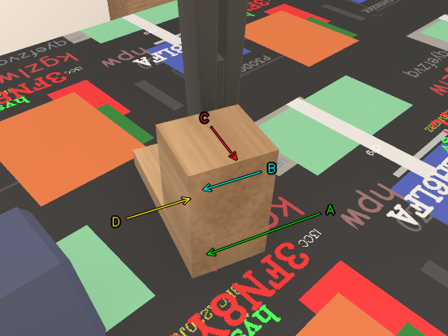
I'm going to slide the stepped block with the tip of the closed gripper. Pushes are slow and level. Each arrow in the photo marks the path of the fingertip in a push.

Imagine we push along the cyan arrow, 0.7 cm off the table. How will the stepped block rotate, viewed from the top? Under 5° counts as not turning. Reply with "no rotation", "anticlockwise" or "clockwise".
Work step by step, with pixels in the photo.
The push goes from (260, 171) to (203, 189).
In the photo, it goes mostly left.
The center of mass is at (206, 189). Projected to the push's height, it's at (206, 214).
The push's line passes above the center of mass.
Pushing left, above the center of mass, turns it counterclockwise.
Answer: anticlockwise
